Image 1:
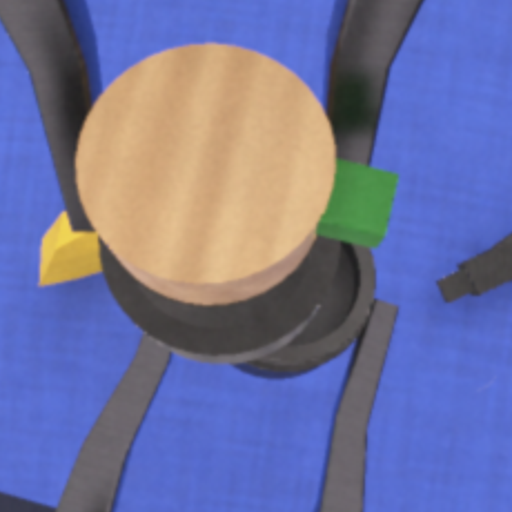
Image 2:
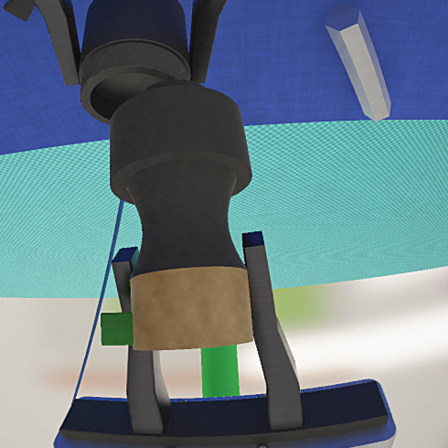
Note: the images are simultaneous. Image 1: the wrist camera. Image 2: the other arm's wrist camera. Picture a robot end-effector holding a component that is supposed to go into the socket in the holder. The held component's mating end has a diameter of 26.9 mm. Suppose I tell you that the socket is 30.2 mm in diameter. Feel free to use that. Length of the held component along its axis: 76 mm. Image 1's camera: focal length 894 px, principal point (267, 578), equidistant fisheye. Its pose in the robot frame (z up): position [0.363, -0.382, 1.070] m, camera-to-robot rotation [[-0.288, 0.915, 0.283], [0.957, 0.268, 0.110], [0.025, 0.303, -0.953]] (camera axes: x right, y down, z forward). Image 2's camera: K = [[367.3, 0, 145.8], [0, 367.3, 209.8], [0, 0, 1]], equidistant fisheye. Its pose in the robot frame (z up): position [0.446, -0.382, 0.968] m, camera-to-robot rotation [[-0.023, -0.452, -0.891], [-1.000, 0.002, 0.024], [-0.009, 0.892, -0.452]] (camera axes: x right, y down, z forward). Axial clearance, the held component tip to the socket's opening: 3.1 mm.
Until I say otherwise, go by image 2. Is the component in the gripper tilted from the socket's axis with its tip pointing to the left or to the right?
Left

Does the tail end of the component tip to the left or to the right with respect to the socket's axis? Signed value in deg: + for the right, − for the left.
2

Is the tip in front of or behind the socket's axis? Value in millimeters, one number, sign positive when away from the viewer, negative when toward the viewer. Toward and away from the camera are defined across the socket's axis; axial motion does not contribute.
-3

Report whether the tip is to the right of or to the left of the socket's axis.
Right

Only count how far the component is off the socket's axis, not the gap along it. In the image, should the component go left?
Yes
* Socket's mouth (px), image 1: (289, 275)
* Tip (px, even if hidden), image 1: (224, 266)
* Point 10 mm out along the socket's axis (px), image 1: (293, 267)
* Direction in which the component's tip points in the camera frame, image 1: [-0.02, -0.17, 0.99]
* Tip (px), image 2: (174, 103)
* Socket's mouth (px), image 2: (133, 101)
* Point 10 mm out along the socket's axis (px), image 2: (133, 125)
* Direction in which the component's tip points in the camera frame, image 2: [-0.04, -0.94, 0.33]
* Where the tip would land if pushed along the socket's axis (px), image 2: (173, 96)
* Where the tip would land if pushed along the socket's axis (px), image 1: (224, 269)
